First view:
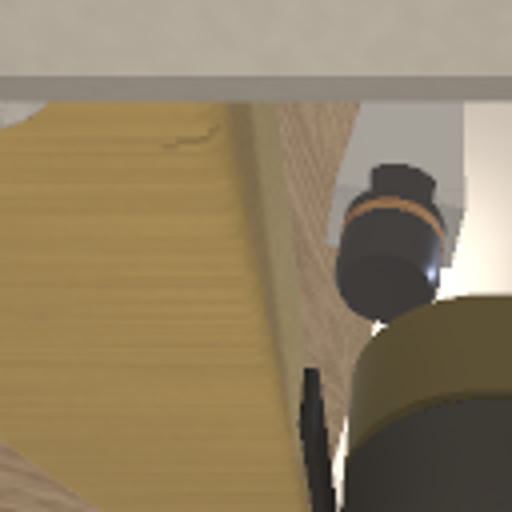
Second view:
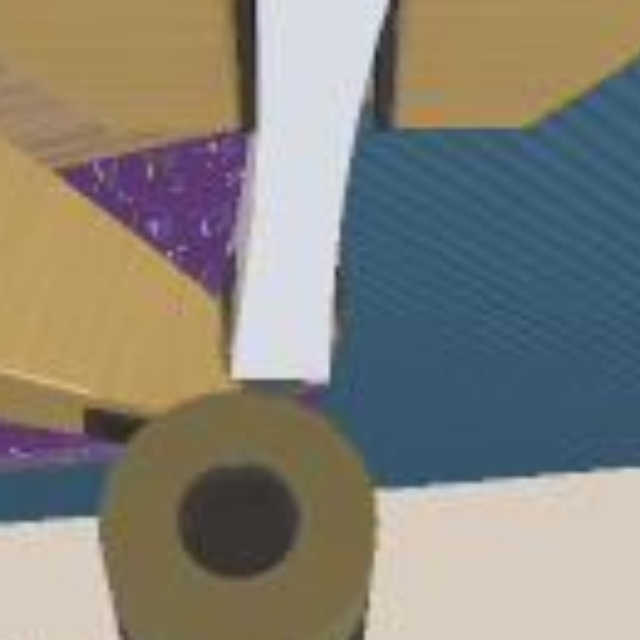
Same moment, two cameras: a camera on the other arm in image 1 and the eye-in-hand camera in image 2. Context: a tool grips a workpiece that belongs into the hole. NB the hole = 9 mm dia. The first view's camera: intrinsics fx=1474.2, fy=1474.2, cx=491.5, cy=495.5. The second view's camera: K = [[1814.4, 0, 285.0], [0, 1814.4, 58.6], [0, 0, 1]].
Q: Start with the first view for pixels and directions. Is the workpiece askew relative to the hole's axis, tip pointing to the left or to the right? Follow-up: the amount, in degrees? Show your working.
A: Tip at (385, 289)
20 mm back along its center line: (407, 138)
If it were straight, that would be at (396, 128)
The difference has a component of 11.9 px to the right
At about 11.2 px/mm, that's 11.9 / 11.2 = 1.1 mm
Its rear end leans asin(1.1 / 20) = 3° that way, so its tip points to the left
So: left, 3°
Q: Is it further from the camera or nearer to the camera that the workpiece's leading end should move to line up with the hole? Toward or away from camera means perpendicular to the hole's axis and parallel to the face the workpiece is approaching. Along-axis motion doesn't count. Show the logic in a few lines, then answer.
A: The first view: tip at (385, 289), hole at (492, 393)
The second view: tip at (275, 349), hole at (238, 518)
Let g be the gap along the axis, d the offset away from the first view's camera, and s the offset to the right in the first view
s ≈ -8.7 mm
In the first view it looks 8.4 mm out along the axis: 0.76 g - 0.65 d - 0.03 s = 8.4
In the second view it looks 3.3 mm across the axis (right is positive): 0.98 d - 0.21 s = 3.3
Solving: g = 12.0 mm, d = 1.5 mm
So: nearer
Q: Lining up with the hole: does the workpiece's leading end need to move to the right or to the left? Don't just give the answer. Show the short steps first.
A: Tip at (385, 289), hole at (492, 393)
Gap along the axis ≈ 11.9 mm
Pushed straight in, it lands at (377, 402)
Its miss has a component of 114.5 px to the left
Scale that way ≈ 13.18 px/mm
Offset = 114.5 / 13.18 = 8.7 mm
So: right
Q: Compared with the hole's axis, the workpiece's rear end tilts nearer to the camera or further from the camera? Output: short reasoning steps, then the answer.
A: Tip at (385, 289)
20 mm back along its center line: (407, 138)
If it were straight, that would be at (396, 128)
The difference has a component of 9.1 px further from the camera
At about 8.87 px/mm, that's 9.1 / 8.87 = 1.0 mm
Its rear end leans asin(1.0 / 20) = 3° that way, so its tip points nearer to the camera
So: further
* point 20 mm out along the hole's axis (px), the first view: (493, 212)
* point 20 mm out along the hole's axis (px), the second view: (233, 408)
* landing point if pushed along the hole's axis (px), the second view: (275, 417)
